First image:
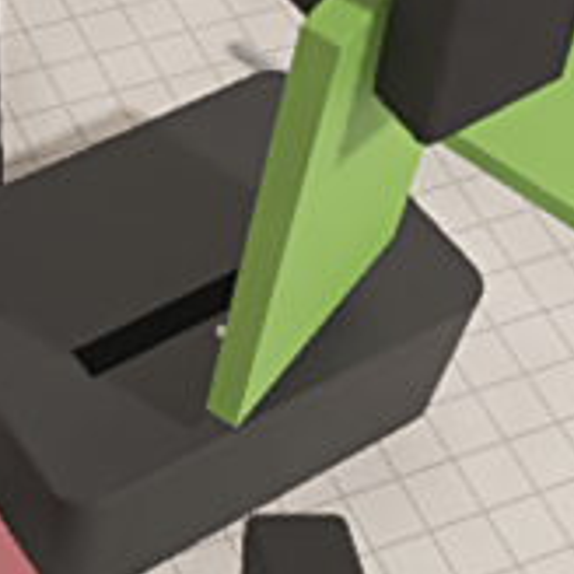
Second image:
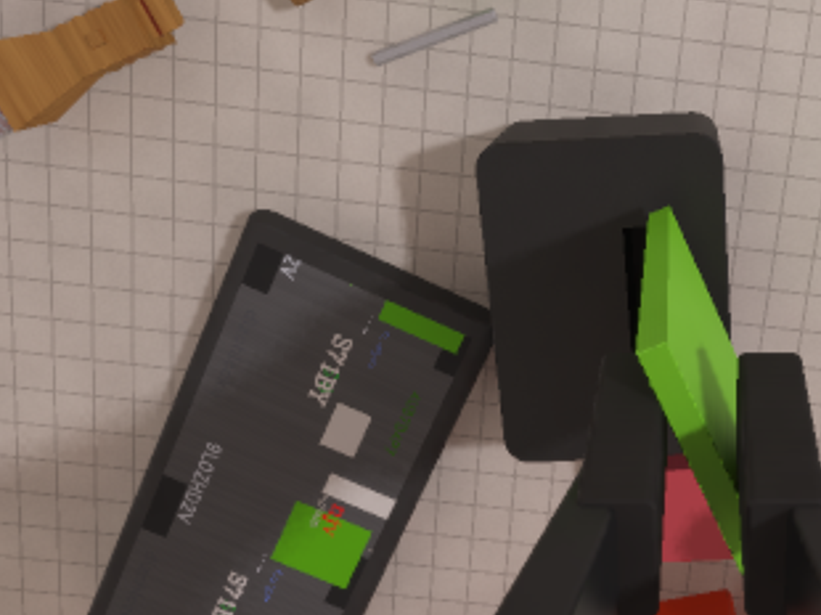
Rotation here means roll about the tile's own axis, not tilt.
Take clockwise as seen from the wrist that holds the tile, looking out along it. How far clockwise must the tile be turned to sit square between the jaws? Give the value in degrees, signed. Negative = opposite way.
22.9
